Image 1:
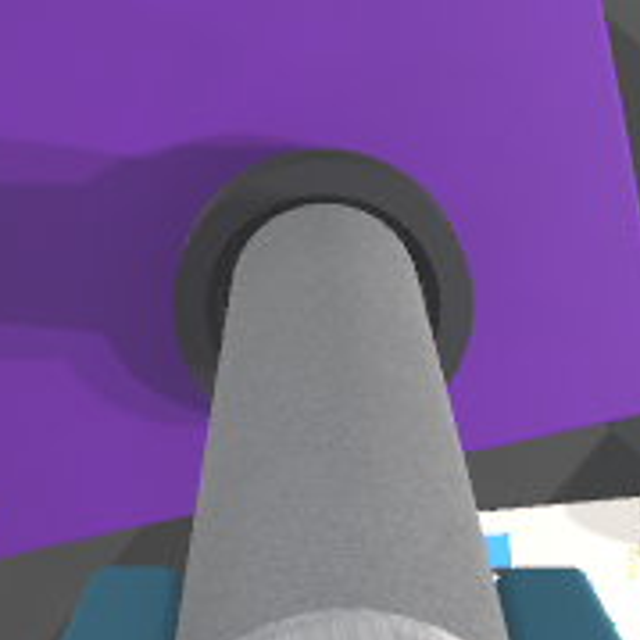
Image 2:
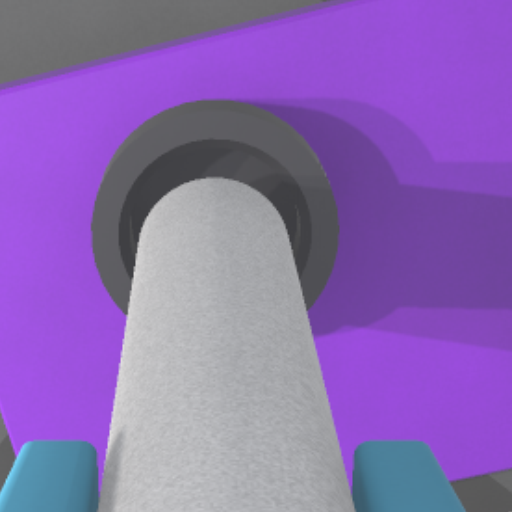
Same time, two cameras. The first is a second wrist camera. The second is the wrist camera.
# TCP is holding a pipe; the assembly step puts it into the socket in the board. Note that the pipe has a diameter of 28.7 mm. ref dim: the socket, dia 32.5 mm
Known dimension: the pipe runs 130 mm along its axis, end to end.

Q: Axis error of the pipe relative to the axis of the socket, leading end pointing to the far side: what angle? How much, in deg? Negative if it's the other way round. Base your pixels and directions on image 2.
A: 0
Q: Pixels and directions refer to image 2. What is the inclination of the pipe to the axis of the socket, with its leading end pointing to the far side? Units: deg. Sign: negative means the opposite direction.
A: 0
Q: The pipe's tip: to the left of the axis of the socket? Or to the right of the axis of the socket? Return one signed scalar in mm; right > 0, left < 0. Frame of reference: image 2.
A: -0.4
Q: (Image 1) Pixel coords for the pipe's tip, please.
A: (324, 294)
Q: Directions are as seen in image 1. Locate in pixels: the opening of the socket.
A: (323, 309)
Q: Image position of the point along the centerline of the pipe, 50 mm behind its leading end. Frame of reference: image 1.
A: (330, 408)
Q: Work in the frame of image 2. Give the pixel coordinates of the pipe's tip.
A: (213, 253)
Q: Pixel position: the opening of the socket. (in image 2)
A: (215, 236)
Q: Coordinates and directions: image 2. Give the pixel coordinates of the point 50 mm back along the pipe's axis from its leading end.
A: (217, 348)
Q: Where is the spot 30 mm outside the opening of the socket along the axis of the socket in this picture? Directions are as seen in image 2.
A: (217, 287)
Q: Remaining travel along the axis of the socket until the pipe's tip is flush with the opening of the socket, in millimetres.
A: 1.5 mm
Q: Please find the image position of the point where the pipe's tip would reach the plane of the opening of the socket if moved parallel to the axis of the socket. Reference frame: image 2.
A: (213, 251)
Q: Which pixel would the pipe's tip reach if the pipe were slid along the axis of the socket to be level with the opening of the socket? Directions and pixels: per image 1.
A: (324, 291)
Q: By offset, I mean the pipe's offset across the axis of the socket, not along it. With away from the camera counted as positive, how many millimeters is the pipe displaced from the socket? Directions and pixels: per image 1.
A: -2.8 mm
